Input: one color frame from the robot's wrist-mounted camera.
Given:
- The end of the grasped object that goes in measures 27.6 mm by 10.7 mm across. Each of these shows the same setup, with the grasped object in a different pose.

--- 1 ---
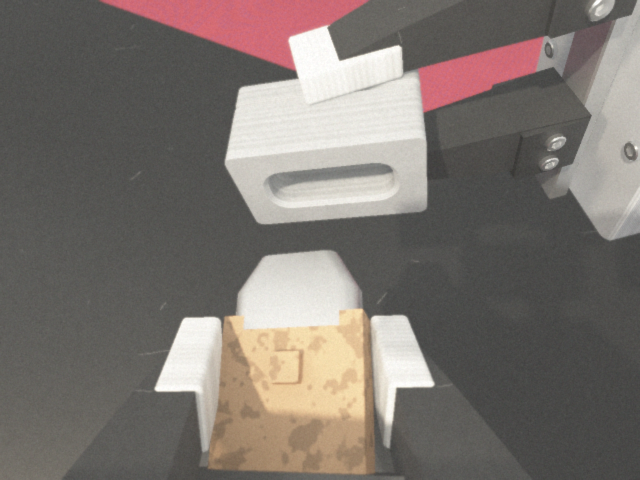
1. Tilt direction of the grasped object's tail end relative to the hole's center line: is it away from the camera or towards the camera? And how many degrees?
away, 6°
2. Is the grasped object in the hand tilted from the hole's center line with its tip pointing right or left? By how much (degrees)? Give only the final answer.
left, 1°
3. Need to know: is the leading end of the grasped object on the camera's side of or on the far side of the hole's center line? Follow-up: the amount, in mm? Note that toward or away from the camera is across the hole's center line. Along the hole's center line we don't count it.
far side, 11.6 mm
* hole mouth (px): (330, 187)

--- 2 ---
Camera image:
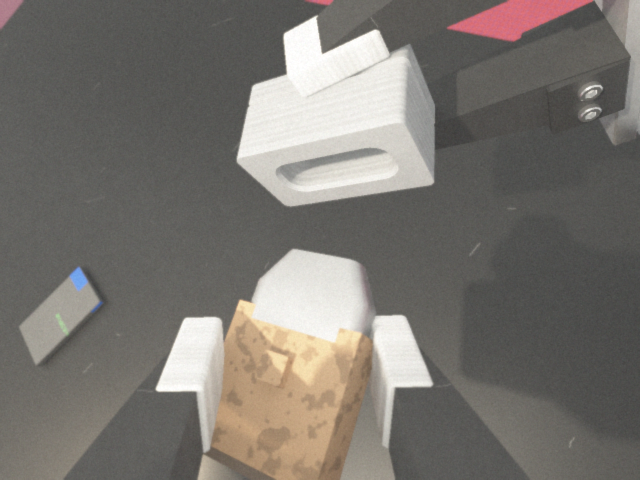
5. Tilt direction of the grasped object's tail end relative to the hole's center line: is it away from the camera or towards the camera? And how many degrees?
away, 7°
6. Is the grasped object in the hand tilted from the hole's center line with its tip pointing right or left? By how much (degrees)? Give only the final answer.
right, 12°
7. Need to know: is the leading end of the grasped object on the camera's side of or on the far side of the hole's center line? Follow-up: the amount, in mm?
far side, 1.9 mm
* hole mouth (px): (334, 171)

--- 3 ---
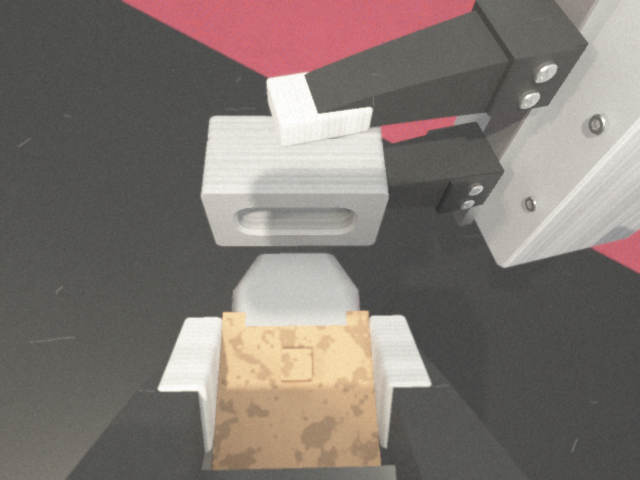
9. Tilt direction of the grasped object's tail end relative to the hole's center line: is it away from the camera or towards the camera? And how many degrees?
0°
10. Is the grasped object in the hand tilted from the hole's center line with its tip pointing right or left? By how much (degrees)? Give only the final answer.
0°
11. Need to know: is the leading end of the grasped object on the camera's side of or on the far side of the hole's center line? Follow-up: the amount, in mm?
0.0 mm
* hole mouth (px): (295, 222)

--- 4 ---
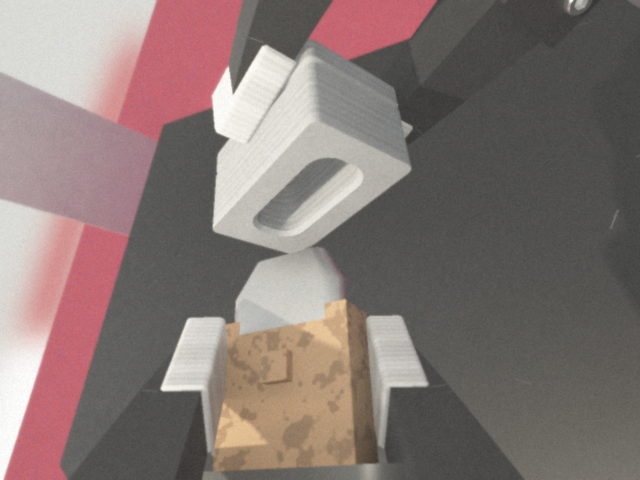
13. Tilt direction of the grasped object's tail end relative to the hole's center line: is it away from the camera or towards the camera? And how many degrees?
away, 2°
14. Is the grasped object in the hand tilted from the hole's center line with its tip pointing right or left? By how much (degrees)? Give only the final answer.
right, 2°
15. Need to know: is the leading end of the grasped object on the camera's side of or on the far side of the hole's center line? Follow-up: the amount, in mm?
far side, 13.0 mm
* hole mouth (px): (304, 201)

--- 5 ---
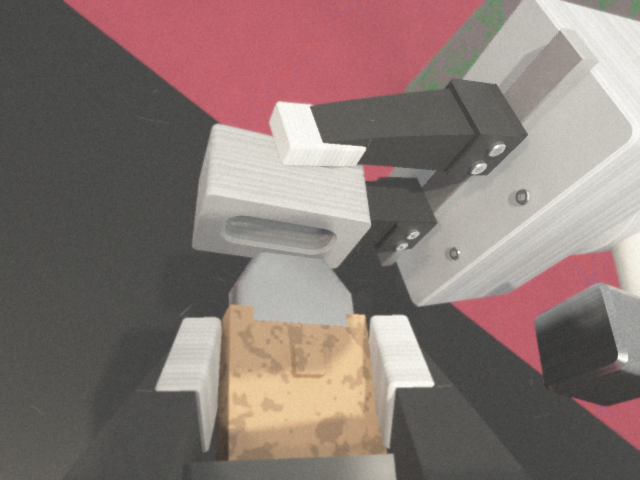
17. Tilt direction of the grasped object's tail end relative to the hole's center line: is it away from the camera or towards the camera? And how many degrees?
towards, 1°
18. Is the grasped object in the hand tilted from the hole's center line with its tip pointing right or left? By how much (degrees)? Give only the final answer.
left, 2°
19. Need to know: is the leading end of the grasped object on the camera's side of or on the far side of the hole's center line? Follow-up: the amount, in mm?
camera's side, 5.7 mm
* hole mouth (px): (280, 236)

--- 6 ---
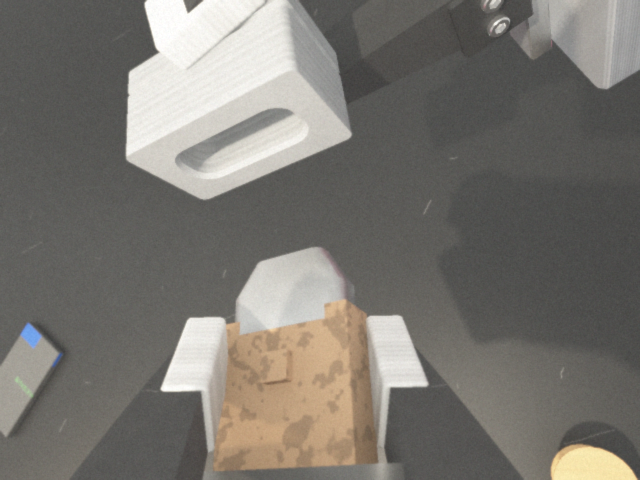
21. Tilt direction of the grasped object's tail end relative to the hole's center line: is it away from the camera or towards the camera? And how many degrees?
towards, 5°
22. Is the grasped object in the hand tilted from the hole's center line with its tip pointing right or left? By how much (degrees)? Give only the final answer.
right, 6°
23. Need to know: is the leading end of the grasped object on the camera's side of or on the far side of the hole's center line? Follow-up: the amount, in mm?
far side, 18.4 mm
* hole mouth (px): (240, 147)

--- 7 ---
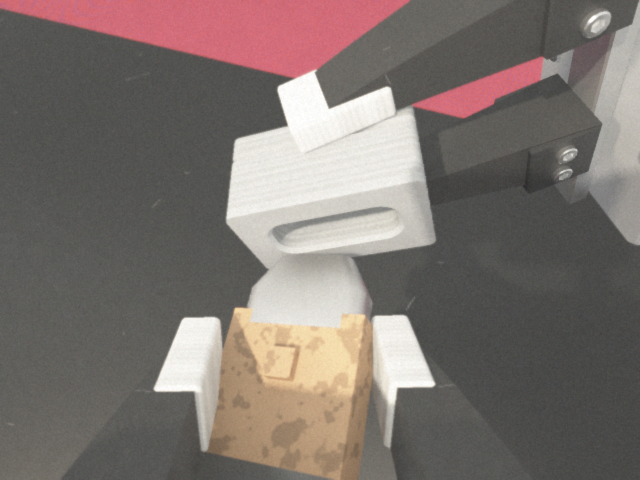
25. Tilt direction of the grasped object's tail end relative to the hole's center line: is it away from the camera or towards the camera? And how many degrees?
away, 3°
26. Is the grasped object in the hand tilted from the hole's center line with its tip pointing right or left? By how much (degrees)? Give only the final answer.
right, 12°
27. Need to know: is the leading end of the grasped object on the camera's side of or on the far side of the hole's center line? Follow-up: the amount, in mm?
far side, 8.0 mm
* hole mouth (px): (334, 231)

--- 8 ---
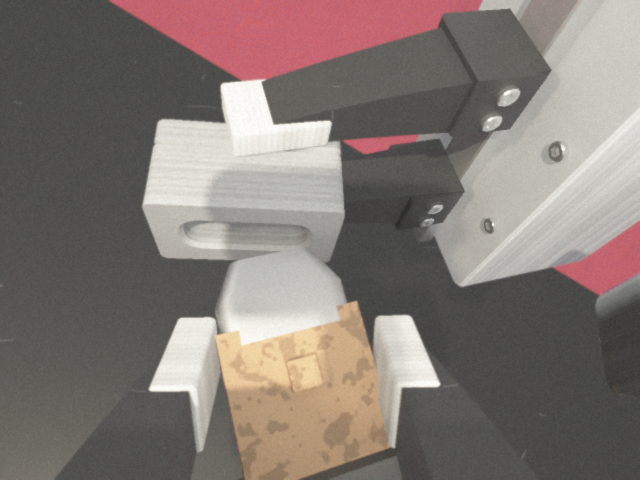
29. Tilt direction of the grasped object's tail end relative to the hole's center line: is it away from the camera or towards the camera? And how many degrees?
away, 12°
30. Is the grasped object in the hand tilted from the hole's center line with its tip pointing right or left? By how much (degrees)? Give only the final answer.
left, 15°
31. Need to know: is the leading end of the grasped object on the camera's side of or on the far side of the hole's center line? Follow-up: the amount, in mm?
camera's side, 1.3 mm
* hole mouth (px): (246, 237)
